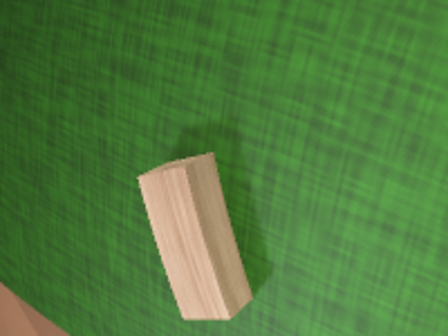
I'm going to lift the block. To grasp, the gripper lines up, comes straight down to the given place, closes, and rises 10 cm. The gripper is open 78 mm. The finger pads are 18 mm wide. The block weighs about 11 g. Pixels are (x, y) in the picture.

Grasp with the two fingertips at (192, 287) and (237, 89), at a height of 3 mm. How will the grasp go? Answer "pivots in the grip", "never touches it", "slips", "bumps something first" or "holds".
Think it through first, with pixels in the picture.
Way in: a finger hits the block at (190, 317).
Answer: bumps something first
